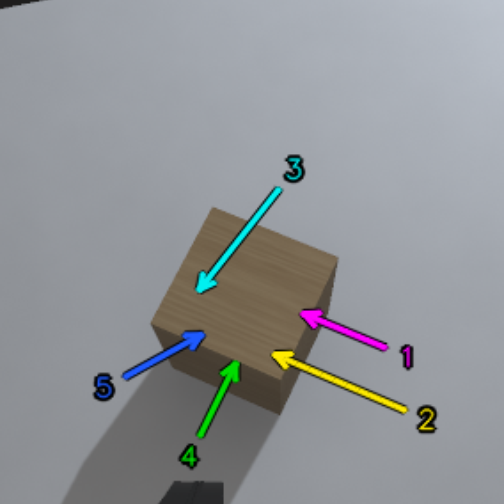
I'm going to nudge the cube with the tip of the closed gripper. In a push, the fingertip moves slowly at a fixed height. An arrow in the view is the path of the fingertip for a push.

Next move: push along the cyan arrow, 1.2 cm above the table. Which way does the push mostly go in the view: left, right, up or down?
down

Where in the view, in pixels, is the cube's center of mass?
[248, 317]

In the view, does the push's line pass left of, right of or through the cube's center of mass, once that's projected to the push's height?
Left of it

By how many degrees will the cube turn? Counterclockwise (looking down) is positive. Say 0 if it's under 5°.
48
